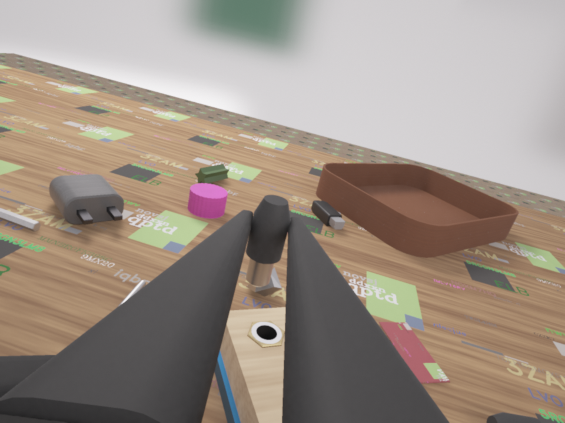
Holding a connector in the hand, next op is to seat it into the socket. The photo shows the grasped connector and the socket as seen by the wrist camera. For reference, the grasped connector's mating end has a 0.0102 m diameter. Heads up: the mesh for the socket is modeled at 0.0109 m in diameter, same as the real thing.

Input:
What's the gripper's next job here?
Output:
Shift the connector 9.9 mm right and 17.8 mm to the far side. Then slide it straight in.
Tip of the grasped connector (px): (257, 281)
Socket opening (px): (266, 332)
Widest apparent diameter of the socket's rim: 21 px
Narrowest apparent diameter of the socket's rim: 15 px
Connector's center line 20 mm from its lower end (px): (266, 241)
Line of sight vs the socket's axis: 49°
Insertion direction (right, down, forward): [-0.22, 0.89, 0.39]
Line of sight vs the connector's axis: 55°
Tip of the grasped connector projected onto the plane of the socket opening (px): (240, 352)
